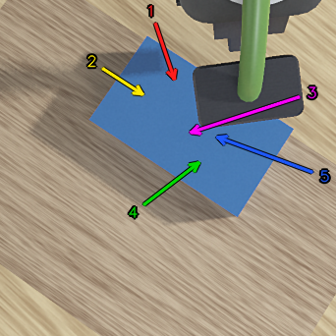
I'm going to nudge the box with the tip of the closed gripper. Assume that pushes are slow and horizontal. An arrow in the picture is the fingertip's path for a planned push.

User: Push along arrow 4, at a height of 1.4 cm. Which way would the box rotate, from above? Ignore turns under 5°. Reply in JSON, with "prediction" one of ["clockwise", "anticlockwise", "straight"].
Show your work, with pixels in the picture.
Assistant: The push goes from [144, 204] to [198, 163].
In the picture, it goes mostly right.
The center of mass is at [192, 128].
The push's line passes below the center of mass.
Pushing right, below the center of mass, turns it counterclockwise.
Answer: {"prediction": "anticlockwise"}
